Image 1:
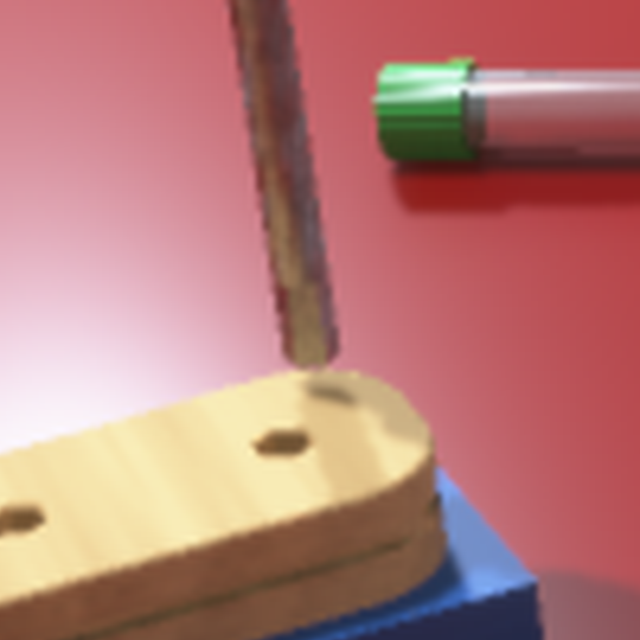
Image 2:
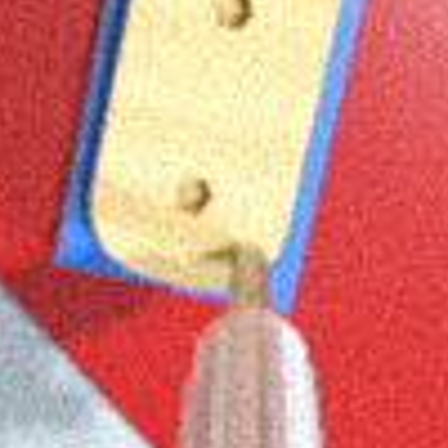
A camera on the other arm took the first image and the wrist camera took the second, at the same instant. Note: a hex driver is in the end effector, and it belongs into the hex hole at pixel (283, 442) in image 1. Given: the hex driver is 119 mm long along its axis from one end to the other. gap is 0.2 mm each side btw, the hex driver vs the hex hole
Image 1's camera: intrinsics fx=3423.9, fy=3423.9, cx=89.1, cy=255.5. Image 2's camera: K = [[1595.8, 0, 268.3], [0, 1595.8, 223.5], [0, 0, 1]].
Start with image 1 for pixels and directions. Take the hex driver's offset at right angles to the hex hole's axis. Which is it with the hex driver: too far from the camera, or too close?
Too far from the camera, 12.2 mm.
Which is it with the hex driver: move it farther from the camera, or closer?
Move it closer to the camera, 12.2 mm.
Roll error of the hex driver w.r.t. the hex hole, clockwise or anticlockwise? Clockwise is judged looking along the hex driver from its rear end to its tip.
anticlockwise
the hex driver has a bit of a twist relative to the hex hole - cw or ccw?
ccw
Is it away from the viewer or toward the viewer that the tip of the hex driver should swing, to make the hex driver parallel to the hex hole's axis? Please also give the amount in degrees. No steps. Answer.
0°
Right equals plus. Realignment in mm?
-4.4 mm
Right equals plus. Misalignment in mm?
4.4 mm
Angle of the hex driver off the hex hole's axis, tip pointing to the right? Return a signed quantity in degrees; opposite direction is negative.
0
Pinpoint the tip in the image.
(313, 358)
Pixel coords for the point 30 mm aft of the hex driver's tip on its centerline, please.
(272, 95)
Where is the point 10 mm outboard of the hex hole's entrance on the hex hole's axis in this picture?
(269, 355)
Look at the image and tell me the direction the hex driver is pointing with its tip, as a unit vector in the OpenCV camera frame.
[0.16, 0.89, 0.42]
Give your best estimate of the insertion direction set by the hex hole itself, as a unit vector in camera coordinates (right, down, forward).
[0.16, 0.89, 0.42]
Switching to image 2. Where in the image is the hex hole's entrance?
(191, 195)
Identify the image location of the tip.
(250, 260)
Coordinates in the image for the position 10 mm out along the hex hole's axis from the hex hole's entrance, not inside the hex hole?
(189, 210)
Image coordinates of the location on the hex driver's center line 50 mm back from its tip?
(249, 368)
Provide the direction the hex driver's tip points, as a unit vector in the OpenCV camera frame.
[-0.01, -0.23, 0.97]
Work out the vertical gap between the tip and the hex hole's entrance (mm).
2.7 mm
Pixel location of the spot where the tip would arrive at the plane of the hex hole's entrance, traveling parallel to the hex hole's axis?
(250, 256)
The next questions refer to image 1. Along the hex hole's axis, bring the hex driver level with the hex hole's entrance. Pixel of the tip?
(316, 381)
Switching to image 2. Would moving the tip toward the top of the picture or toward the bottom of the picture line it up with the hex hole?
up
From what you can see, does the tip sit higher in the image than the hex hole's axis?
no
